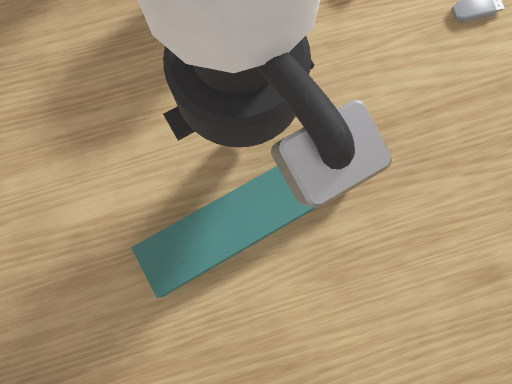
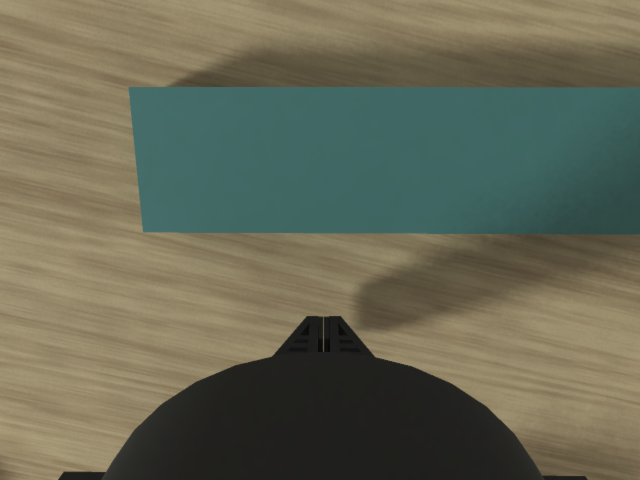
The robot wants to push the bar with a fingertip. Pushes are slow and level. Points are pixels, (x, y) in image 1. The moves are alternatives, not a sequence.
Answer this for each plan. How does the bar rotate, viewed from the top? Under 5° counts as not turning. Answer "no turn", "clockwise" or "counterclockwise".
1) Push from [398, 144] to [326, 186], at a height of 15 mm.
no turn
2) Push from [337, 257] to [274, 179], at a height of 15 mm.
counterclockwise
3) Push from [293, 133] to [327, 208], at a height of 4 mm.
clockwise
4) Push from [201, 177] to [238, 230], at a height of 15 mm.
counterclockwise
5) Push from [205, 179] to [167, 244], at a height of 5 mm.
counterclockwise
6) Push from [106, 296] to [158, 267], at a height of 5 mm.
no turn
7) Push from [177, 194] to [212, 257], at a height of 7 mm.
counterclockwise
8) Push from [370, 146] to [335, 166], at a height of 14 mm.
no turn
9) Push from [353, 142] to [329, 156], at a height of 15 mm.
no turn
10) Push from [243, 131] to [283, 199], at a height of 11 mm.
clockwise
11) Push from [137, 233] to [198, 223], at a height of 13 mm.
counterclockwise
